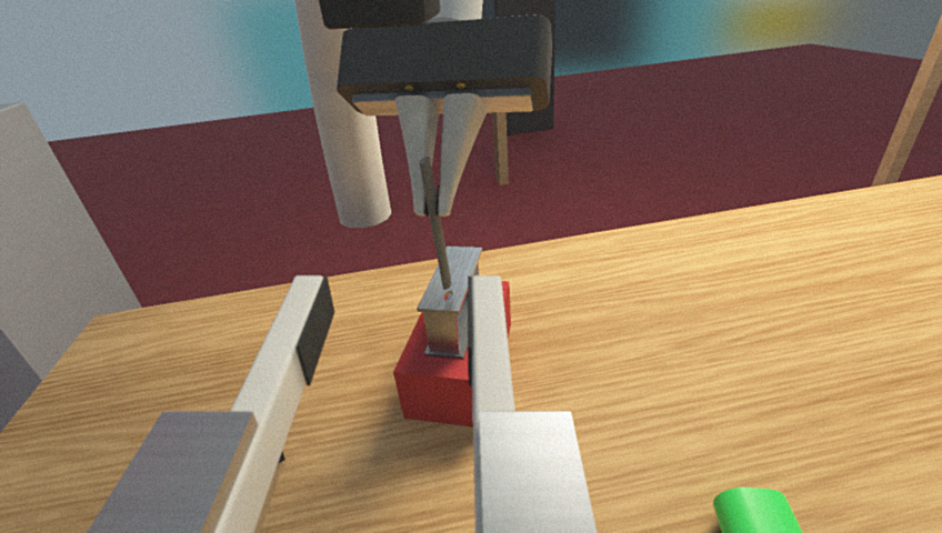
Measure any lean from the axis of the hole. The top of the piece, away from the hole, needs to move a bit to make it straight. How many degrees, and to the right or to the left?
3° to the right
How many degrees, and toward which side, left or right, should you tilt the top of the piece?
3 degrees, right
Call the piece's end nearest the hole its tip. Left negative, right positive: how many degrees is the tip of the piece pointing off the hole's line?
3°
